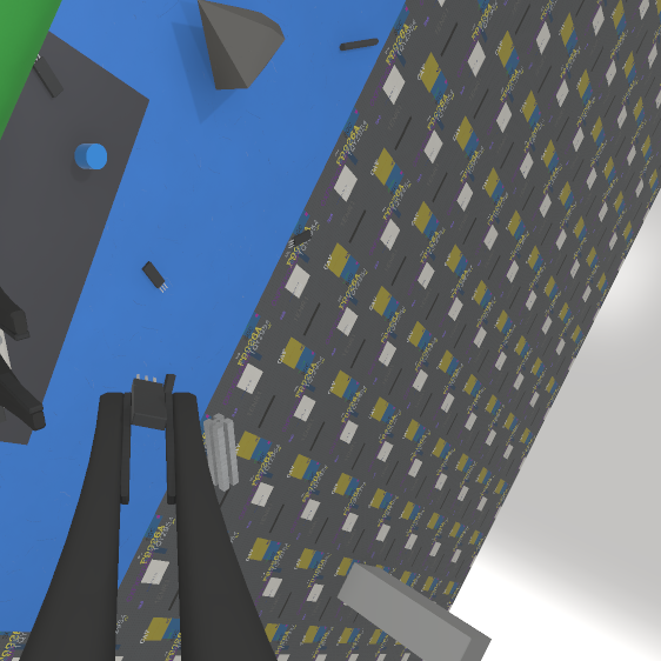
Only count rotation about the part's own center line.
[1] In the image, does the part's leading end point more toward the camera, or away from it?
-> Away
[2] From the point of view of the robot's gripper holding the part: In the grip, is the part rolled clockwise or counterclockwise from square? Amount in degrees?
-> Clockwise, 13 degrees
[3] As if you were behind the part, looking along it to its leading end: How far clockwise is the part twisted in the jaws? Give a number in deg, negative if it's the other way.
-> 13
